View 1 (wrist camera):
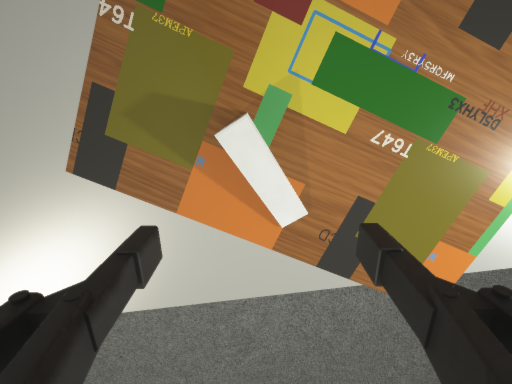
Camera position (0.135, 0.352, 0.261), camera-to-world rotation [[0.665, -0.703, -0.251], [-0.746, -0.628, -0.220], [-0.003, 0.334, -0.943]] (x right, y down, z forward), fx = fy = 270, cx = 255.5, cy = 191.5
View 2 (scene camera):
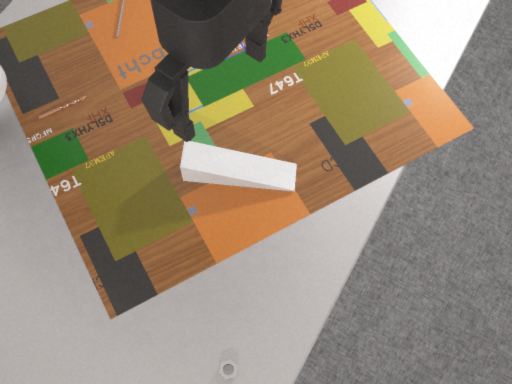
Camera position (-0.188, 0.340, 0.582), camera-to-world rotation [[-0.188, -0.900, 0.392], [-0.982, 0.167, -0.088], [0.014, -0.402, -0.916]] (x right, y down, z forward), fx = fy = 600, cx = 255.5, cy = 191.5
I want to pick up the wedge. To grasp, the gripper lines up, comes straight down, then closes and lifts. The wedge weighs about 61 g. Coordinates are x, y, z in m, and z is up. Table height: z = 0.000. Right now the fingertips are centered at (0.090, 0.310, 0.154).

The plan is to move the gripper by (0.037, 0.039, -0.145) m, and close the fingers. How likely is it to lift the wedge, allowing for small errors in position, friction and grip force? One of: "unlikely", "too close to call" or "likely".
unlikely

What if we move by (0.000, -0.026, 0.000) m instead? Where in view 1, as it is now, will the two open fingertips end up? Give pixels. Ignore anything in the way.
(205, 274) and (393, 272)

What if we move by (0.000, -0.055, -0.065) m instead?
(253, 240) and (375, 239)

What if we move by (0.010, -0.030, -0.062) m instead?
(235, 212) and (365, 210)

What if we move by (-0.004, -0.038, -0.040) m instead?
(228, 249) and (370, 248)

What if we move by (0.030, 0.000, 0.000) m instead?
(201, 195) and (411, 193)

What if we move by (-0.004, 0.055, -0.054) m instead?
(111, 145) and (258, 143)

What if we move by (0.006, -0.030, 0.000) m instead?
(220, 271) and (409, 269)

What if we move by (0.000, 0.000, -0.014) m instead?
(170, 227) and (347, 225)
